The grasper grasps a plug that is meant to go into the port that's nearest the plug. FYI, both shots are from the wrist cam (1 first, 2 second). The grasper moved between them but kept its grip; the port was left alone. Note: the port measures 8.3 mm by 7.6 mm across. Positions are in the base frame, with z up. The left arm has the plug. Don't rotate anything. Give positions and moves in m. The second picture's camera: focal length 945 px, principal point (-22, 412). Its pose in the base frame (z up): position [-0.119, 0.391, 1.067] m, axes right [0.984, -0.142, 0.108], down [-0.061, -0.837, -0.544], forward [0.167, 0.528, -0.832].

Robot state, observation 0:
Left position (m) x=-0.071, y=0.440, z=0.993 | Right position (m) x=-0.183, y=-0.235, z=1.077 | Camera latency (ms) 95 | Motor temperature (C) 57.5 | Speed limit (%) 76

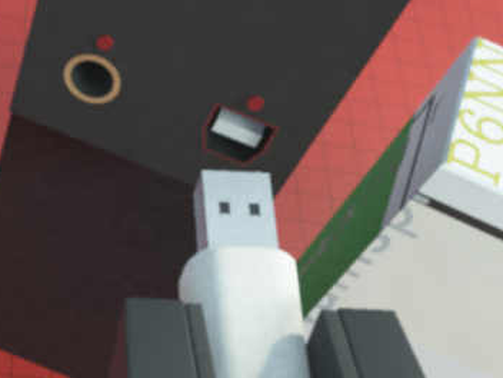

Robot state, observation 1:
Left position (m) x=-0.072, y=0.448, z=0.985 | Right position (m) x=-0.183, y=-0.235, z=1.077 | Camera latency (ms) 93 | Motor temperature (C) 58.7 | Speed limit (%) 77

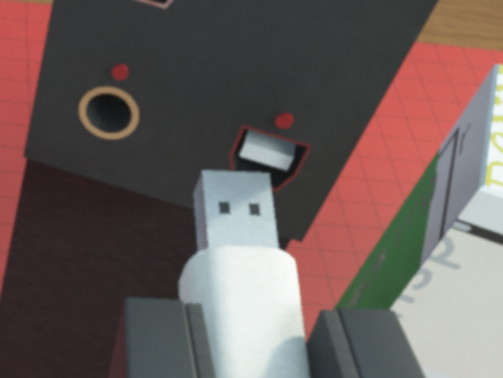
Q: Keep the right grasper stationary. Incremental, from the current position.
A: x=0.000, y=0.000, z=0.000
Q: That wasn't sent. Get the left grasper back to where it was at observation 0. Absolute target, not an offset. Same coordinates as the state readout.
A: x=-0.071, y=0.440, z=0.993
